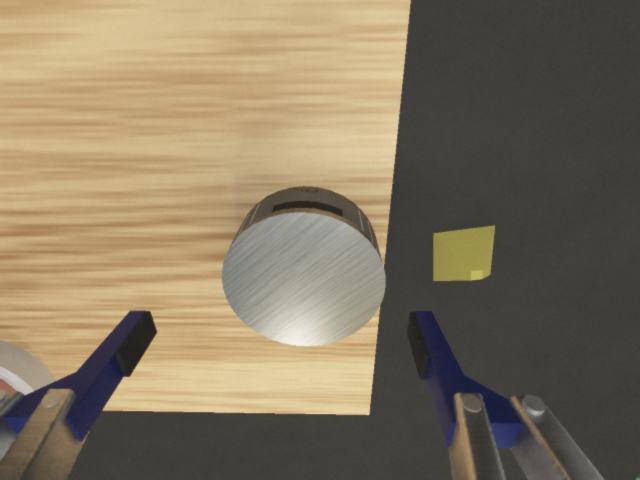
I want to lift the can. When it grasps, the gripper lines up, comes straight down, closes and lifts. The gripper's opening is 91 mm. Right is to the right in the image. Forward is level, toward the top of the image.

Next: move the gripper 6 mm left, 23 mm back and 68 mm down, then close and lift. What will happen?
A finger hits the can on the way in.

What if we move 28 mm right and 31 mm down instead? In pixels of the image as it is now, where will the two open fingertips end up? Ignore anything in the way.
[248, 273] and [457, 273]

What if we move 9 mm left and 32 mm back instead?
[151, 380] and [374, 382]

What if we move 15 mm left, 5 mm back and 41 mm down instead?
[165, 268] and [356, 268]

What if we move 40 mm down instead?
[194, 260] and [389, 260]

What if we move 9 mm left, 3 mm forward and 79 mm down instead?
[201, 219] and [362, 218]

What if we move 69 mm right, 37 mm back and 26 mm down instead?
[340, 345] and [534, 346]

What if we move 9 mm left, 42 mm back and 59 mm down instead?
[203, 306] and [362, 306]

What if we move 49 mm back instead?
[181, 407] and [393, 409]
